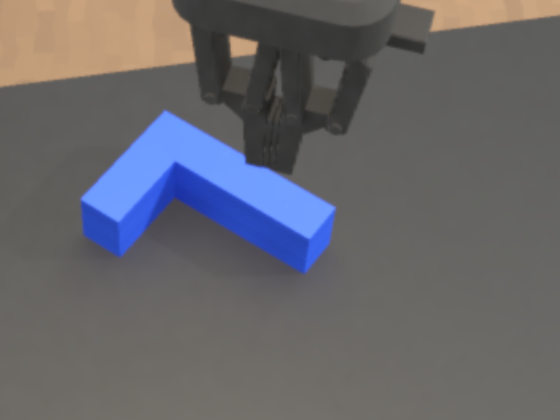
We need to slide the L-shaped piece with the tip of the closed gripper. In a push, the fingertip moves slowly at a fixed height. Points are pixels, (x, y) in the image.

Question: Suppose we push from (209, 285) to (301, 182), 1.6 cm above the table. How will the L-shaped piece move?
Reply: It slides, and turns counterclockwise by about 35° (seen from above).
